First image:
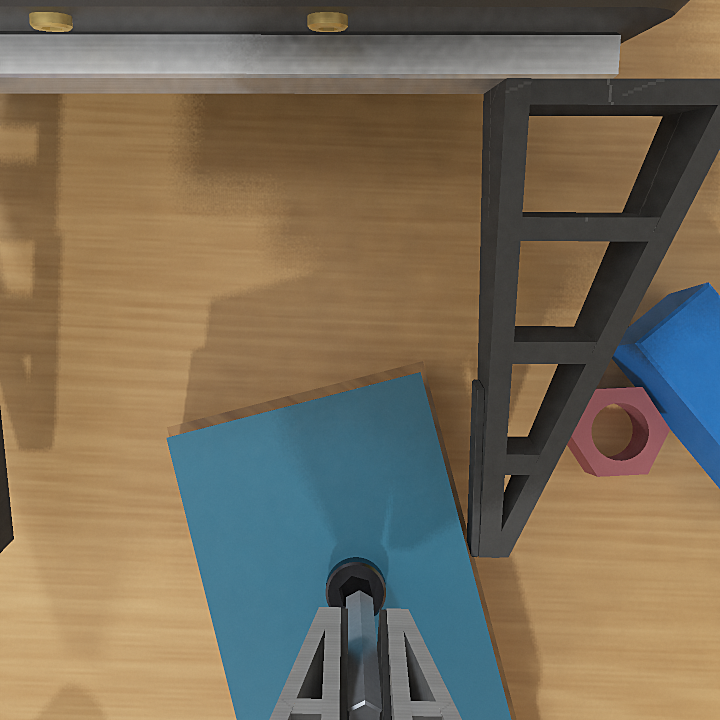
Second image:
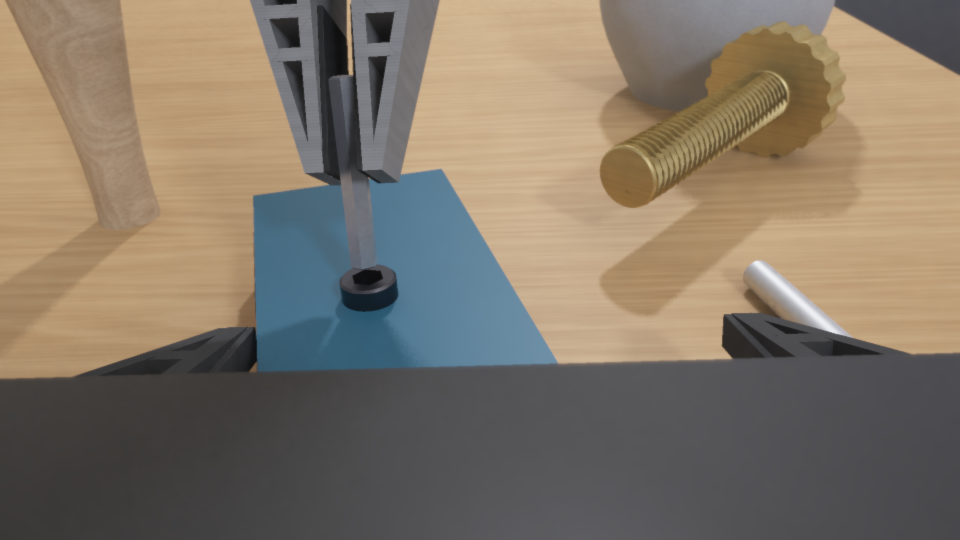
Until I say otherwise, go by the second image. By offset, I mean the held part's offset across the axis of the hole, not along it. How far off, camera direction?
1.4 mm too far from the camera.
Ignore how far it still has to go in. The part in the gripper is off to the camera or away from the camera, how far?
Away from the camera, 1.4 mm.
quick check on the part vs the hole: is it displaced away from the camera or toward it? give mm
away from the camera, 1.4 mm
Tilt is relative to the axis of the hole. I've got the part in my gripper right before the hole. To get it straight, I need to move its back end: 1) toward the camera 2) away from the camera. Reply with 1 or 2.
1
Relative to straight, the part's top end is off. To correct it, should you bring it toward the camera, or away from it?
toward
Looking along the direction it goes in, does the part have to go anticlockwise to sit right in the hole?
Yes
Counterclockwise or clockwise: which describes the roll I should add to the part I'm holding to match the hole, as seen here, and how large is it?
Counterclockwise, 16°.
